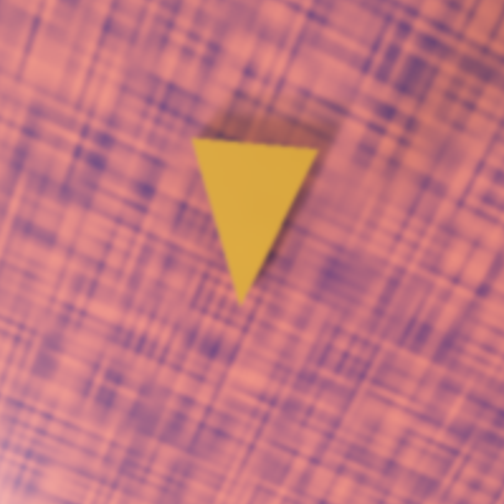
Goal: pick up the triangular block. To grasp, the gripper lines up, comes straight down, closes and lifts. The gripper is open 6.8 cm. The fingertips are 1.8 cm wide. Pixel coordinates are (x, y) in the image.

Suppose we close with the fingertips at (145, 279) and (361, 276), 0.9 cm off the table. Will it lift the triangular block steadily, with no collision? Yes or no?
Yes
